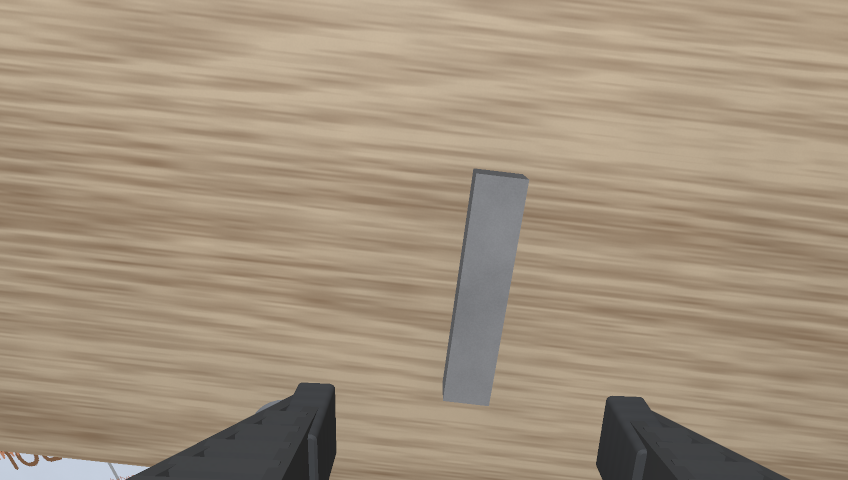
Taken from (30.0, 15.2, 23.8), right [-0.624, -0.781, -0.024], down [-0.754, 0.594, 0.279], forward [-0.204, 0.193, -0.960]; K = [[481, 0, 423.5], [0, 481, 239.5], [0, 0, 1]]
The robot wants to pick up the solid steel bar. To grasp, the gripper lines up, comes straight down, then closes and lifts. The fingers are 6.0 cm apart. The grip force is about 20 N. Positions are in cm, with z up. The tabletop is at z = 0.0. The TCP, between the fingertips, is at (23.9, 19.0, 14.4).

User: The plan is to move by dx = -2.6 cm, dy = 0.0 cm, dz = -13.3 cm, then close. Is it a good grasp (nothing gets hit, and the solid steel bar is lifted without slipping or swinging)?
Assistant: Yes
